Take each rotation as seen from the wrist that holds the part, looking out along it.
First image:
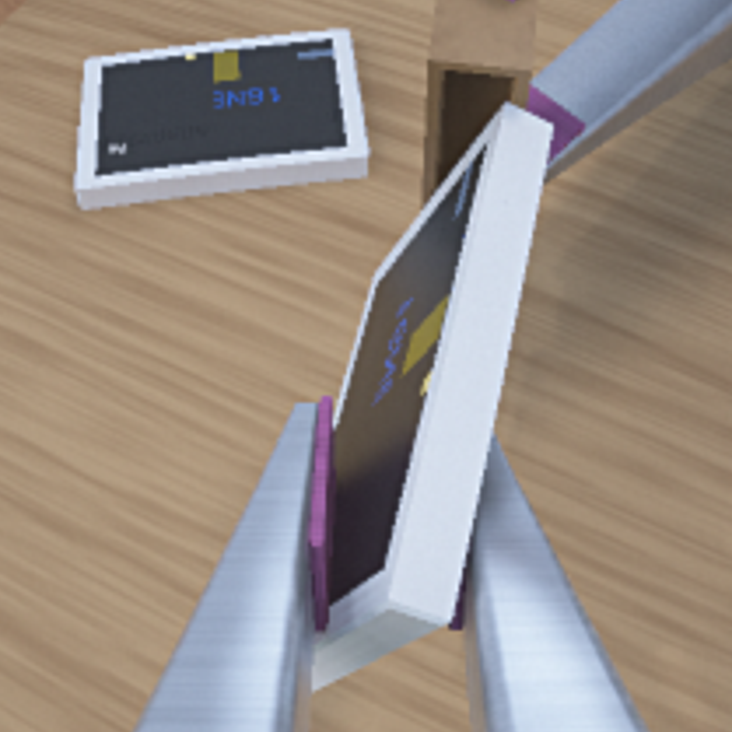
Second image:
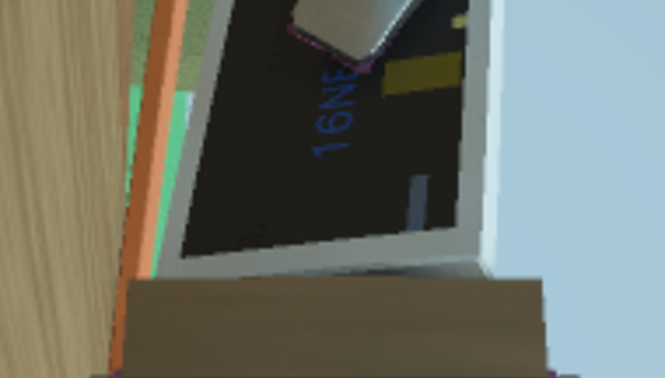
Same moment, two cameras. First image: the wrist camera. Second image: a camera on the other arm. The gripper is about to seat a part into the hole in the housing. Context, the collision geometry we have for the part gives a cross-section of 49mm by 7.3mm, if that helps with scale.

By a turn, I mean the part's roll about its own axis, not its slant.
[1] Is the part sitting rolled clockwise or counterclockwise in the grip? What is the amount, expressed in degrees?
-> clockwise, 22.0°

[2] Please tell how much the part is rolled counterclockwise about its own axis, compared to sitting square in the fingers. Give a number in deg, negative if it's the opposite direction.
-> -22.0
